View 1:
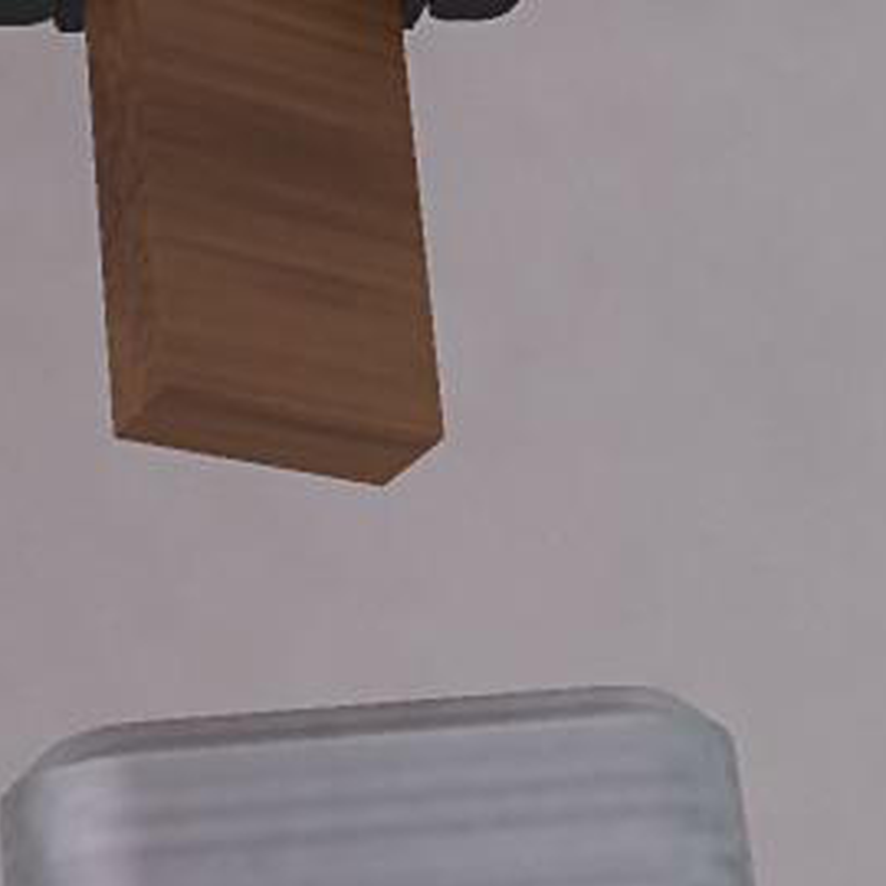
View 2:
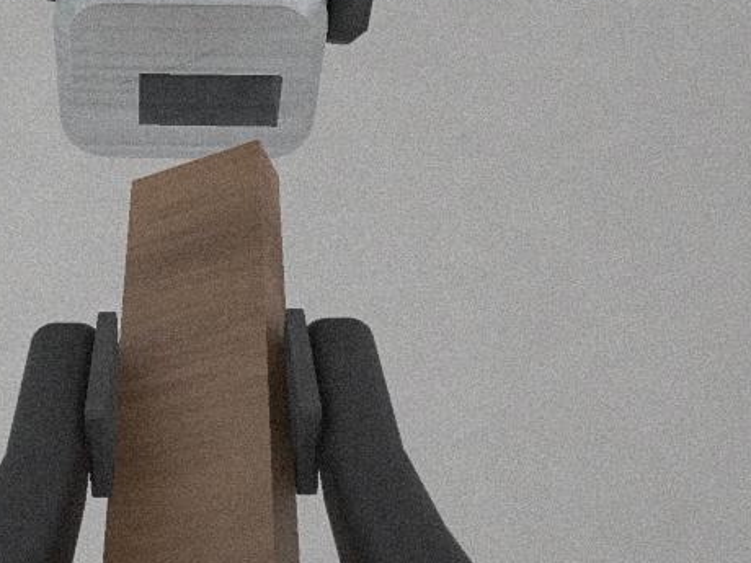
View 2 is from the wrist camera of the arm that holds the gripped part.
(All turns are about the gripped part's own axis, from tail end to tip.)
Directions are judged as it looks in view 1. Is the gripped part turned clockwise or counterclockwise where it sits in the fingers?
Clockwise

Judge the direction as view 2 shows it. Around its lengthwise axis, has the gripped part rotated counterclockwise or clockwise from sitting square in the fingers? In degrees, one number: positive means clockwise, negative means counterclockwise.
-23.5
